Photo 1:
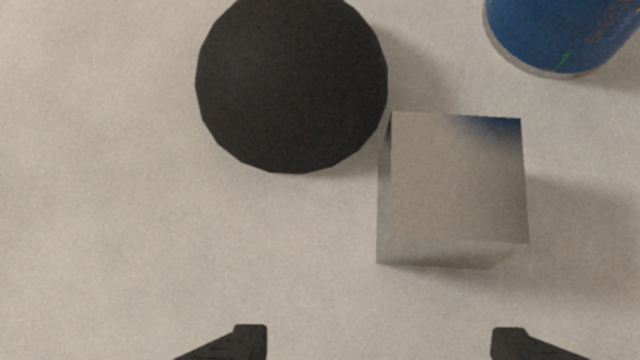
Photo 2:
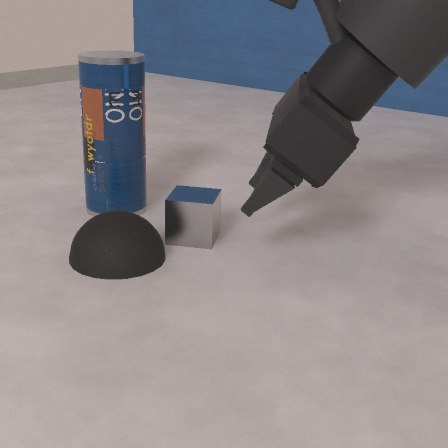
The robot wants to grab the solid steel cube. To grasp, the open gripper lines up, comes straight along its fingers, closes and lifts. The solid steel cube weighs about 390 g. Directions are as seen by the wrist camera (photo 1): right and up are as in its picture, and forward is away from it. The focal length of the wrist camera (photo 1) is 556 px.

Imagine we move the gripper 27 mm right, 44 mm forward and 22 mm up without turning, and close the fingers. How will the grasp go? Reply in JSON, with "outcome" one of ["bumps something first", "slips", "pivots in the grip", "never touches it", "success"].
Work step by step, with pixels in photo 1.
Open fingertips: (368, 228) and (533, 231)
Their height above the table: 12 mm
Way in: clear.
The fingers overlap it by 22 mm from their tips.
Width at the pads: 36 mm
Once gripped, the pads press on it head-on.
Weight: about 390 g
Center of mass: (443, 195)
The pads can hold that.
Answer: {"outcome": "success"}

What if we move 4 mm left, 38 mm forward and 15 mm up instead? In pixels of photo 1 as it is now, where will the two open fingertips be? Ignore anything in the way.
(266, 253) and (439, 256)

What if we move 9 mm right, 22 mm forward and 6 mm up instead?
(308, 294) and (497, 296)

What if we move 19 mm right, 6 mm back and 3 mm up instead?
(350, 333) and (583, 336)

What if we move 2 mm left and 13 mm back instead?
(250, 356) and (497, 359)

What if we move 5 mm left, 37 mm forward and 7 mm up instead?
(262, 278) and (436, 281)
